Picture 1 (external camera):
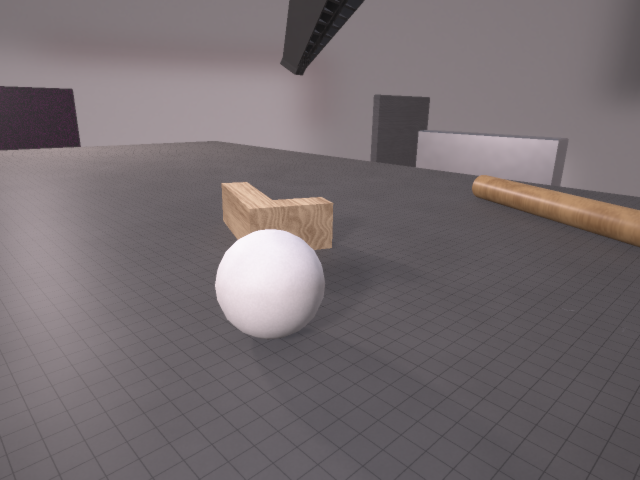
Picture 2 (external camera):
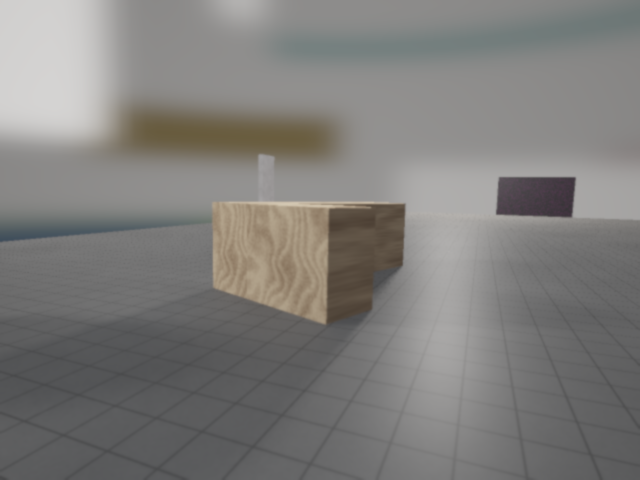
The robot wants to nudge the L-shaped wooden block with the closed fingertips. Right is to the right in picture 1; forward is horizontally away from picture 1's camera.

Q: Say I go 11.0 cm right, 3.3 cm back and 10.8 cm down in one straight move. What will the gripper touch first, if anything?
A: Nothing
